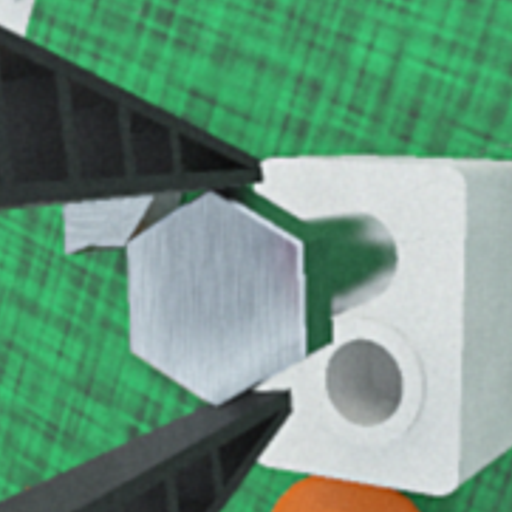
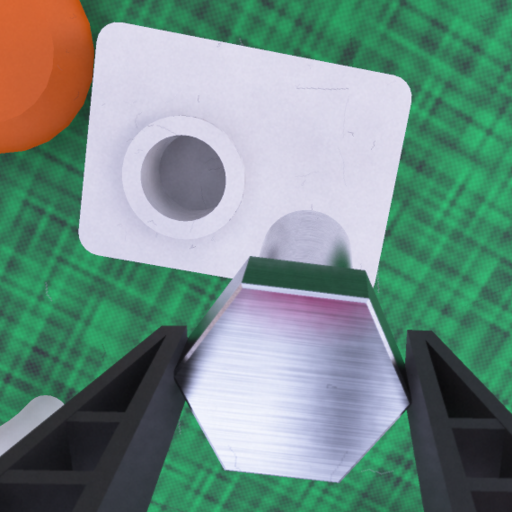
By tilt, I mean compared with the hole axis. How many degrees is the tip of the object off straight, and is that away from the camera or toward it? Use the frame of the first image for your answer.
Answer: 7.3°, away from the camera
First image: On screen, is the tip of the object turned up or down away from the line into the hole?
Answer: up
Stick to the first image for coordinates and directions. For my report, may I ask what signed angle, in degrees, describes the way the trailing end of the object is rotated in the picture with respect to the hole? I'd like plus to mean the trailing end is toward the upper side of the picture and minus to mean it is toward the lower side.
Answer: -2.5°
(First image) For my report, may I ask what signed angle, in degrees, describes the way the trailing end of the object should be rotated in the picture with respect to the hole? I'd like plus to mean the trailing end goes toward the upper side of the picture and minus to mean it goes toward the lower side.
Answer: +2.5°
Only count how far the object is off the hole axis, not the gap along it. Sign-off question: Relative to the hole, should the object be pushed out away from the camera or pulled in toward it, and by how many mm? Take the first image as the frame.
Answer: Out away from the camera, 19.7 mm
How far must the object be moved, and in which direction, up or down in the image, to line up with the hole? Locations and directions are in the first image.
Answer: 26.5 mm down
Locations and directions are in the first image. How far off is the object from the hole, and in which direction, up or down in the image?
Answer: 26.5 mm up
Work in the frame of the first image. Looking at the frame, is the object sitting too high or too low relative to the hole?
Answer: Too high
